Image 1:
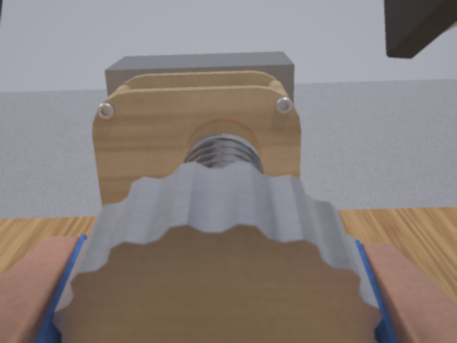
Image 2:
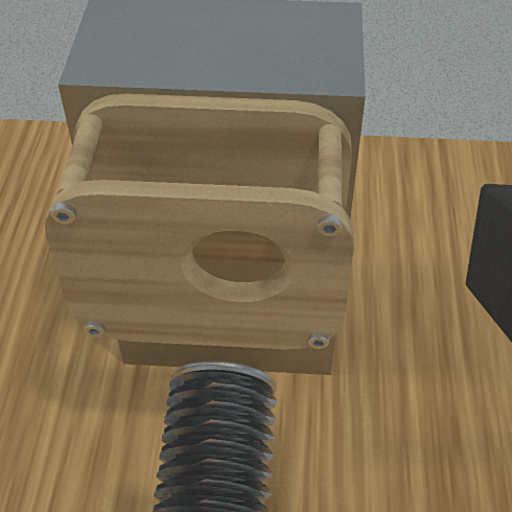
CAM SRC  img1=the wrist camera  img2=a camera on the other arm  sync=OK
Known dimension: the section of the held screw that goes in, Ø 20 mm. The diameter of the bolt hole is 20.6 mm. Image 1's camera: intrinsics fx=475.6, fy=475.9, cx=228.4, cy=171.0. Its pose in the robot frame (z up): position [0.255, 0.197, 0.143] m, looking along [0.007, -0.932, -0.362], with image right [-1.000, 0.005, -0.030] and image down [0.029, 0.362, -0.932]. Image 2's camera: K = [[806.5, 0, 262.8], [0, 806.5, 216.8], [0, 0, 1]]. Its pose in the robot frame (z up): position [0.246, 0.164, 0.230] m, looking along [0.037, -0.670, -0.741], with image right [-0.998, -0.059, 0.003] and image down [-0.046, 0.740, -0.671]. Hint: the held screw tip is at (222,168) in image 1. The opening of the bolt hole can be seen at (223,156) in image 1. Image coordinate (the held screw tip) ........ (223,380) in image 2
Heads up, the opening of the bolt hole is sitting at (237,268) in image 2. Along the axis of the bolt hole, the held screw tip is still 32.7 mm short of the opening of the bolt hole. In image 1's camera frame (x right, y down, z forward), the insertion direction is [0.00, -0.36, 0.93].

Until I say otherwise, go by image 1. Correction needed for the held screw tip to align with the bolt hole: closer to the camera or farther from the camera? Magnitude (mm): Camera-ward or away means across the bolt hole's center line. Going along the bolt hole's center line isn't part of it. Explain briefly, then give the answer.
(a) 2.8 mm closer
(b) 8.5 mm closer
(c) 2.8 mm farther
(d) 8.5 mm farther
Image 1: tip at (222,168), bolt hole at (223,156)
Image 2: tip at (223,380), bolt hole at (237,268)
Let g be the gap along the axis, d the offset away from image 1's camera, and s the offset to the right in image 1
s ≈ -0.1 mm
In image 1 it looks 2.9 mm out along the axis: 0.33 g + 0.94 d = 2.9
In image 2 it looks 20.4 mm out along the axis: 0.78 g + 0.62 d - 0.02 s = 20.4
Solving: g = 32.9 mm, d = -8.5 mm
So: d
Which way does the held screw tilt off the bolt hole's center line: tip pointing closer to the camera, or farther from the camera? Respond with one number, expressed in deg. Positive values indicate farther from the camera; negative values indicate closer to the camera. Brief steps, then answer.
Tip at (222,168)
50 mm back along its center line: (218,331)
If it were straight, that would be at (220,289)
The difference has a component of 44.8 px farther from the camera
At about 5.5 px/mm, that's 44.8 / 5.5 = 8.1 mm
Its rear end leans asin(8.1 / 50) = 9° that way, so its tip points closer to the camera
So: -9
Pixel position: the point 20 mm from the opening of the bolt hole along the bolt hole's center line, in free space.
(222,180)
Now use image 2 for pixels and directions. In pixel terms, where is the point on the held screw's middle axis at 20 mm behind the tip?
(212,493)
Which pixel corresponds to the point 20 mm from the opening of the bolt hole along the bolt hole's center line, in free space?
(229,346)
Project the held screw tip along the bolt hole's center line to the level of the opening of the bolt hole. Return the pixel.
(238,243)
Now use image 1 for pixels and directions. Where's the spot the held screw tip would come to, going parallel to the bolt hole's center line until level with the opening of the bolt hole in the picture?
(223,130)
